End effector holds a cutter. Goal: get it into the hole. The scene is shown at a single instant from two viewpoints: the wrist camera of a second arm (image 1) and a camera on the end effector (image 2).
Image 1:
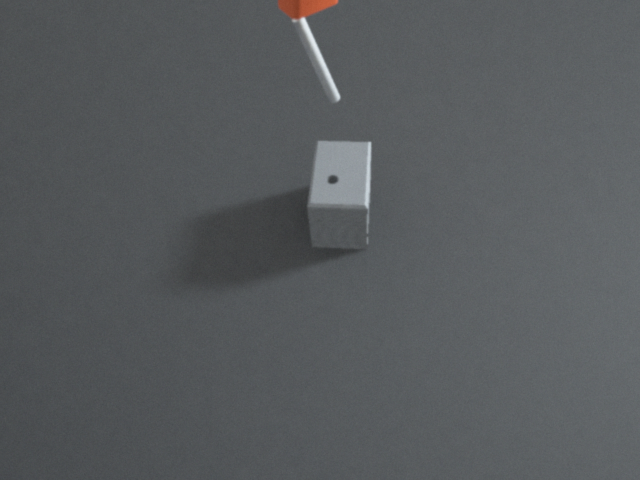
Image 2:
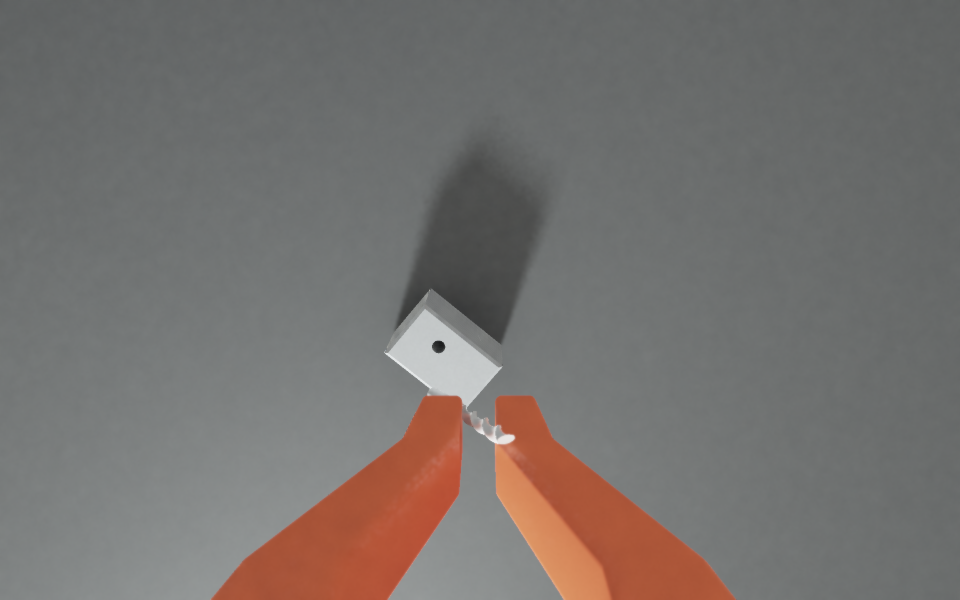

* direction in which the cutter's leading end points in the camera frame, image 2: [-0.28, 0.01, 0.96]
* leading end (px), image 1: (335, 100)
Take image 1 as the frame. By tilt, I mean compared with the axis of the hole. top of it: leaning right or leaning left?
left
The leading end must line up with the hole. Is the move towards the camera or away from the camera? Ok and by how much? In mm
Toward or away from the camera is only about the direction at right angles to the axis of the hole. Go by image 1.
2 mm towards
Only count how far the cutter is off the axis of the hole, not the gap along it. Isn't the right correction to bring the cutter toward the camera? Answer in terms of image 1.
Yes
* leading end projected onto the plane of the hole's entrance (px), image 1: (338, 174)
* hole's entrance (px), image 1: (332, 179)
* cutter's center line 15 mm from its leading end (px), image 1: (313, 52)
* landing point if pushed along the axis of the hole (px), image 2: (441, 356)
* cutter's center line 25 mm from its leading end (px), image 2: (459, 409)
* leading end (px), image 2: (433, 393)
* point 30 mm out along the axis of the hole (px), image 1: (328, 105)
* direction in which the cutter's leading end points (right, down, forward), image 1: [0.39, 0.63, 0.68]
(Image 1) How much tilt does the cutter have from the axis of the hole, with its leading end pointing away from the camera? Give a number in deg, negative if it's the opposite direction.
-8
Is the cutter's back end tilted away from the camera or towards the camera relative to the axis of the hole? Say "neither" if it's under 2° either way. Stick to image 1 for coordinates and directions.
away
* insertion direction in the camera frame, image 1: [0.06, 0.58, 0.81]
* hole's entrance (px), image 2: (438, 346)
